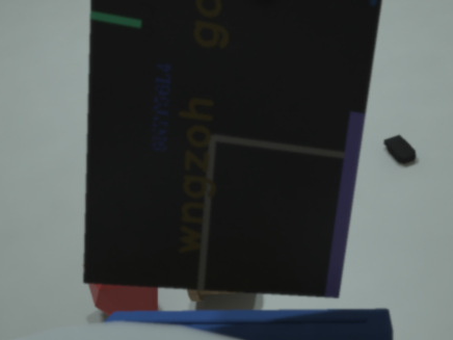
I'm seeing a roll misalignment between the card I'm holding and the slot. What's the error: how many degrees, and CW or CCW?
14° CCW

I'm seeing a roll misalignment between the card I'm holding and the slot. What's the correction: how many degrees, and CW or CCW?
14° CW

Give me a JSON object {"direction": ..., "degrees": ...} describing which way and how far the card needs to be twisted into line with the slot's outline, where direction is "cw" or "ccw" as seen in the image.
{"direction": "cw", "degrees": 14}

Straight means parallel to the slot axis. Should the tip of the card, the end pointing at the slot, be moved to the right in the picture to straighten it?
Yes

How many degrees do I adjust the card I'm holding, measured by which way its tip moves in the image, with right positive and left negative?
11°

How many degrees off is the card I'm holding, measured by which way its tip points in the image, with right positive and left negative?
-11°

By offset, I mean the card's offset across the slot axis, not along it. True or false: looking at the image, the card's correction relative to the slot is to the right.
True

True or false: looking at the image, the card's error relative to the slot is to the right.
False

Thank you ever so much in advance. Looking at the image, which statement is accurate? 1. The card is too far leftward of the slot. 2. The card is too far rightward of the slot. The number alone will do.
1

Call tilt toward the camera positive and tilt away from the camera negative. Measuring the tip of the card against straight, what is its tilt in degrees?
+4°
